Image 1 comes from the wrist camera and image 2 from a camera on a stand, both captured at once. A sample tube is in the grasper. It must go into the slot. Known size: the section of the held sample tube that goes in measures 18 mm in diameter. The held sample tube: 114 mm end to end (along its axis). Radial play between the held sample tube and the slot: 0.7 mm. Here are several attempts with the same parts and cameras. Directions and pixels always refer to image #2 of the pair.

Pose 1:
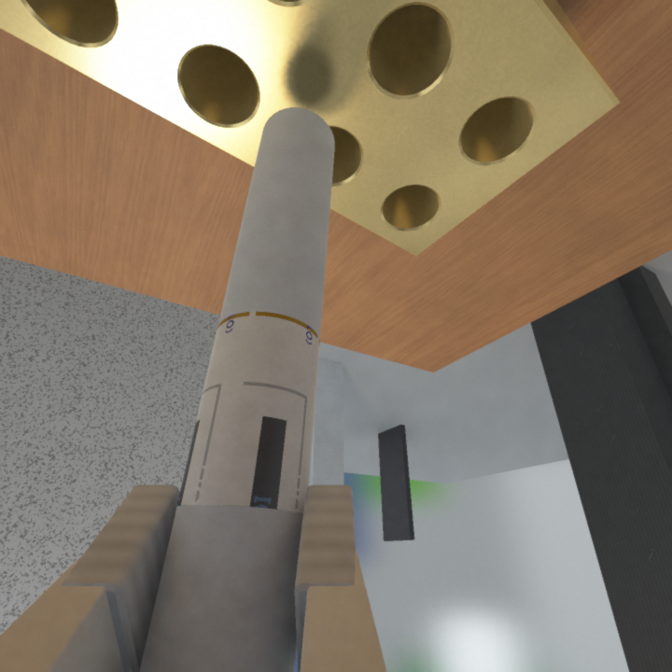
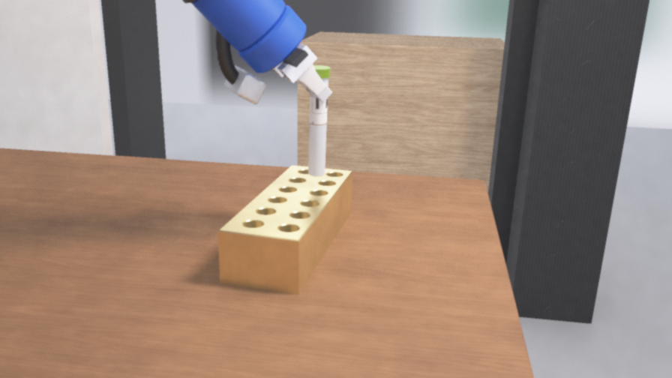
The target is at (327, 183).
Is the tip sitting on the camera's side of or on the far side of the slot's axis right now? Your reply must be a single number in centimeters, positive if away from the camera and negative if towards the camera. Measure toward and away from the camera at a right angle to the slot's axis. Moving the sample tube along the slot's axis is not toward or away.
-1.20
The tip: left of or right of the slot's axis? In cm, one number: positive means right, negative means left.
-1.15

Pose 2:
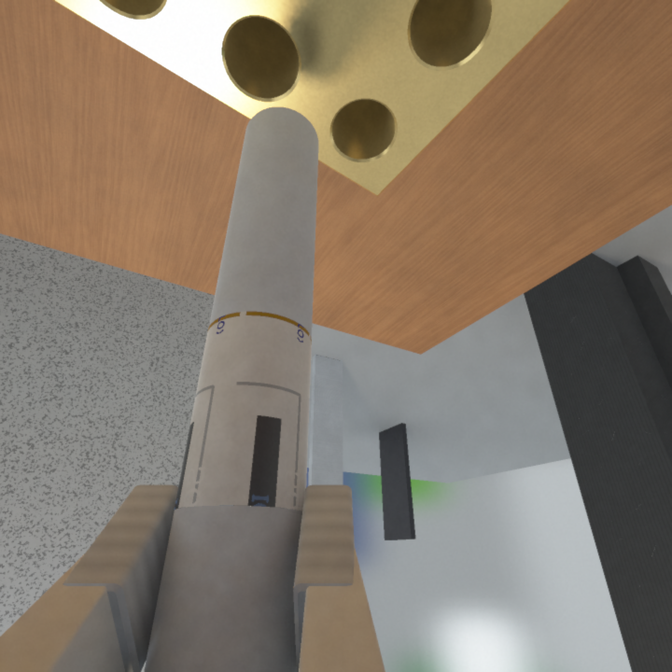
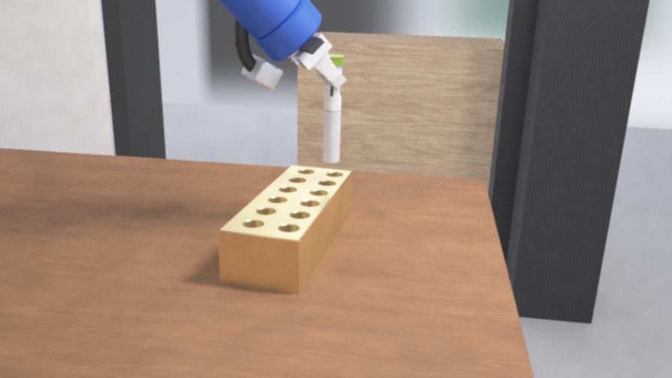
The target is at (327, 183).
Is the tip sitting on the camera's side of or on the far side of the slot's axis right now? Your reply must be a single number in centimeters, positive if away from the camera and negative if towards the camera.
0.82
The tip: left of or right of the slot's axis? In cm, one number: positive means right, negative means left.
0.41

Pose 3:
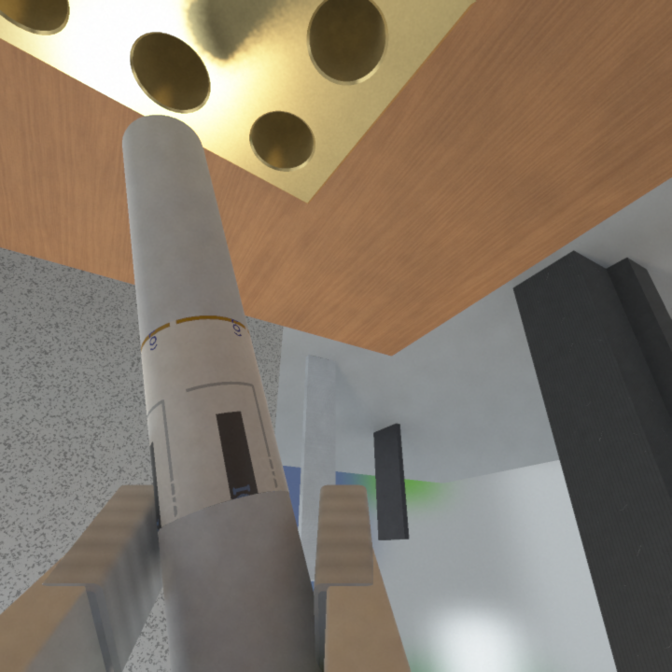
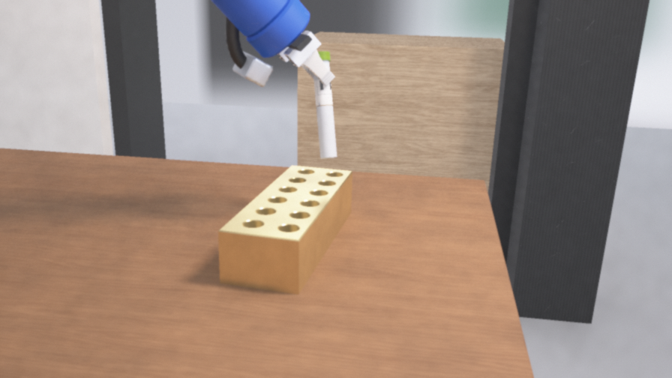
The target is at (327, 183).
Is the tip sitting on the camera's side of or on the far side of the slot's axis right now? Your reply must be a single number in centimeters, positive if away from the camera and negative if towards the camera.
0.37
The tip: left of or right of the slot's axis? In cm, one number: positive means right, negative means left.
0.14

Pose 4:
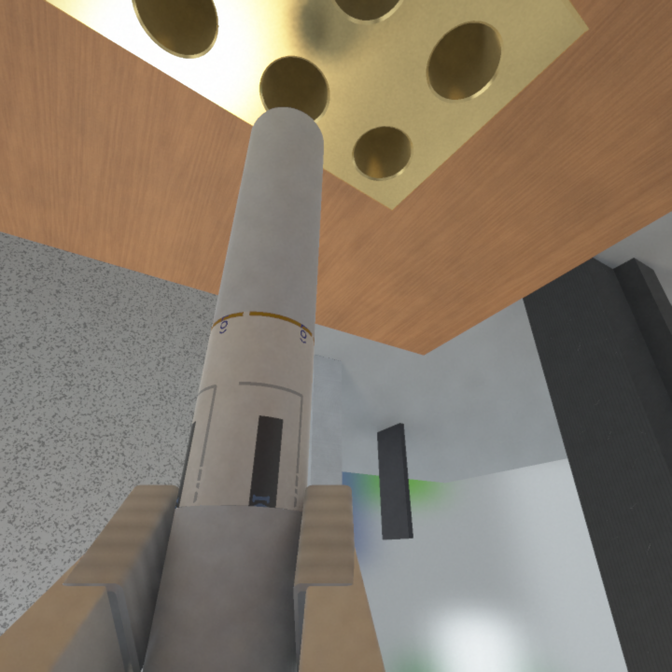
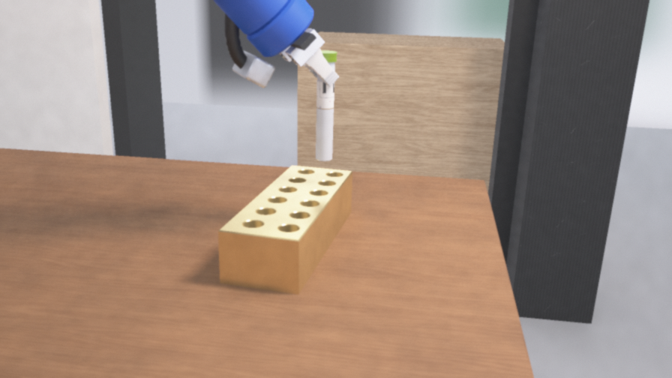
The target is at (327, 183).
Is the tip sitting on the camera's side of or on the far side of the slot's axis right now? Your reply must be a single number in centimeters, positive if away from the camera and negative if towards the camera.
-0.13
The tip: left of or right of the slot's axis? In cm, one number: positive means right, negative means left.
-0.39

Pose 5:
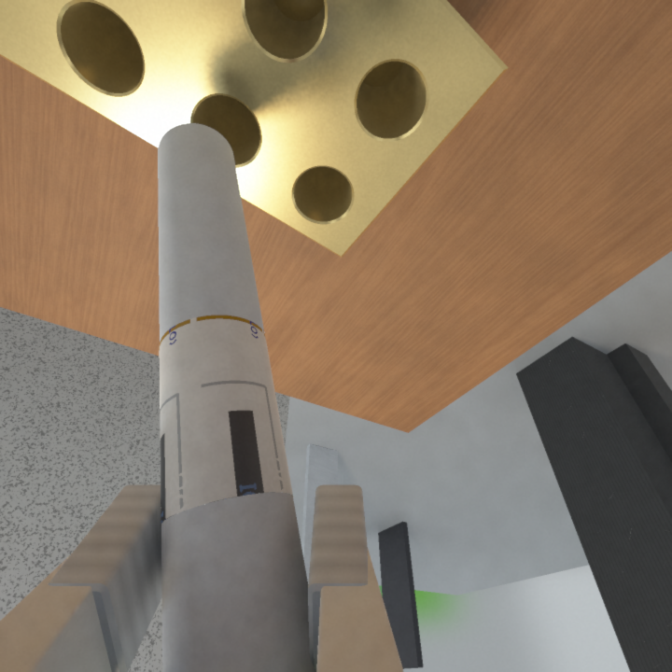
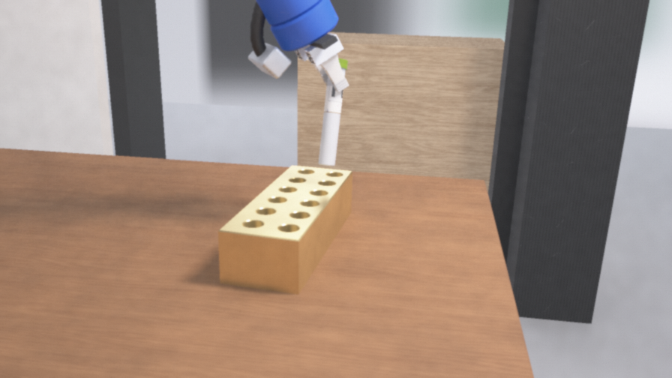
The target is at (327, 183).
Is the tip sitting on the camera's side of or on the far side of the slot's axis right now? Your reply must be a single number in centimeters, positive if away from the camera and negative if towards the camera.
-0.35
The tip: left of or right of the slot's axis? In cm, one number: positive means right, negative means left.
-0.11
